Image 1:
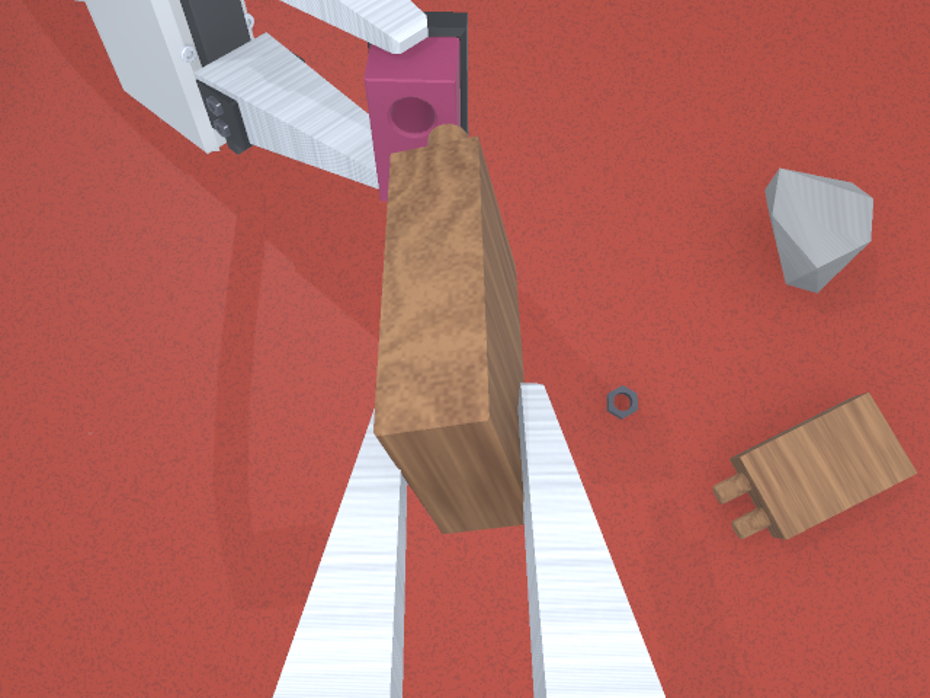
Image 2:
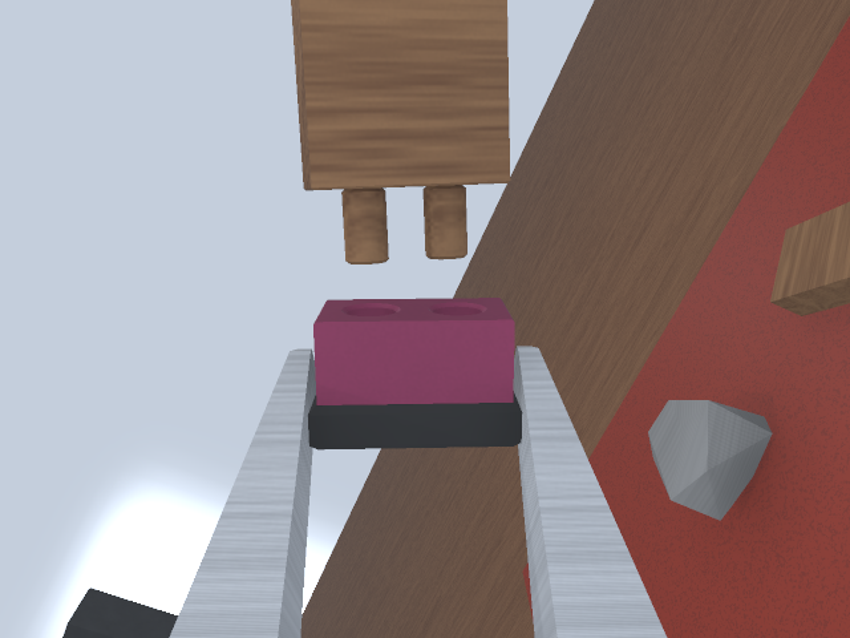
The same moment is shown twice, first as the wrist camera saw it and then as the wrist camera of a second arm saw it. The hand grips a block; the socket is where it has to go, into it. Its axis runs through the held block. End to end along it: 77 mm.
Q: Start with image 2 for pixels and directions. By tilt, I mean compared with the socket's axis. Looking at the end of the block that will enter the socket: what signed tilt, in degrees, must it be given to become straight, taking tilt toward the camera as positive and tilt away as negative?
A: -3°
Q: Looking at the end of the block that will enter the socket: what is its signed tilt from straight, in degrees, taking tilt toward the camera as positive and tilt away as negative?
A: 3°
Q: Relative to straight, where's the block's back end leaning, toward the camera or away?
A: It's leaning away from the camera.
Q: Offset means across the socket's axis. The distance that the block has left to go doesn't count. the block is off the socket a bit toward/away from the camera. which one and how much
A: away, 10.2 mm
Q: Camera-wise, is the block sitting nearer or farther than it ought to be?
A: farther
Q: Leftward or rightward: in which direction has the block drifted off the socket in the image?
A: Leftward
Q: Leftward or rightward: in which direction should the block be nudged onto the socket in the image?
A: Rightward
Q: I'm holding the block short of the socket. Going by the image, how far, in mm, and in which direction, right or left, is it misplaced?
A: 1.2 mm, left
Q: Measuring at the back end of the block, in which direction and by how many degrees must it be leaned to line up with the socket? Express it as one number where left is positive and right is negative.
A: -2°
